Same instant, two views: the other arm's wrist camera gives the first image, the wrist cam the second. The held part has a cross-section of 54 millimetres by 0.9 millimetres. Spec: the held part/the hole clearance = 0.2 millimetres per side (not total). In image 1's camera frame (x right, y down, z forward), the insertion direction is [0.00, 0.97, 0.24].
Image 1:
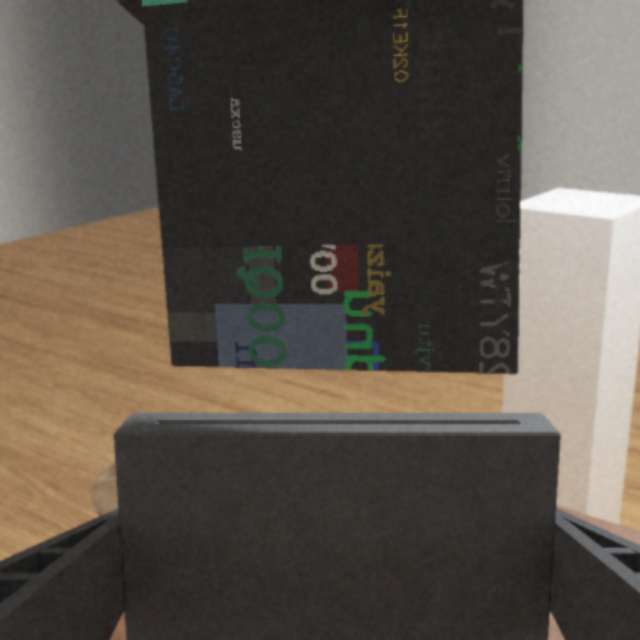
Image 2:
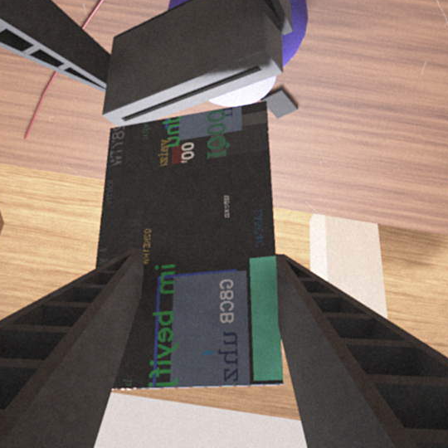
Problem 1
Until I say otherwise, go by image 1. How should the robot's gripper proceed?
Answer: Roll the held part 16 degrees counterclockwise, as seen from its tail end. Then slide it straight in.
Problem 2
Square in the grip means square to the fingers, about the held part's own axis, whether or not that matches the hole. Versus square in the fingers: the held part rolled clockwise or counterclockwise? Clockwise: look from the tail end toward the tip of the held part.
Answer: counterclockwise
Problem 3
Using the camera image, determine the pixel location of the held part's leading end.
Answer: (335, 369)
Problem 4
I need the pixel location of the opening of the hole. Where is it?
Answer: (337, 421)
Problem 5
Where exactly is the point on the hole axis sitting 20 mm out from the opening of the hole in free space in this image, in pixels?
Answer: (337, 290)
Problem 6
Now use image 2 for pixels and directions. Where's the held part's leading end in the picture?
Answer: (185, 115)
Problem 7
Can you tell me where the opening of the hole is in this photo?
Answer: (186, 95)
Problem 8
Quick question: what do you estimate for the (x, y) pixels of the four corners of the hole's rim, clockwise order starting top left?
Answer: (125, 117), (255, 68), (256, 70), (127, 119)
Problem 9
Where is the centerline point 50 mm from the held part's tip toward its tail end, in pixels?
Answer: (181, 256)
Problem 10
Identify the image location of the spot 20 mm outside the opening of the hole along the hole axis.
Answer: (183, 146)
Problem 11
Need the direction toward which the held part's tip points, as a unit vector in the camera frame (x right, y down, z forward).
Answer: [0.02, -0.89, 0.45]
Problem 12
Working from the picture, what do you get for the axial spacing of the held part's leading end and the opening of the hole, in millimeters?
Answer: 8 mm
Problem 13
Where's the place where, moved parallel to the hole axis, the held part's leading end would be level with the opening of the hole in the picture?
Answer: (186, 95)
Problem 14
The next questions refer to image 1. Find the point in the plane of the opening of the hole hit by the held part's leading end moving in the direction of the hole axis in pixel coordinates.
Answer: (335, 421)
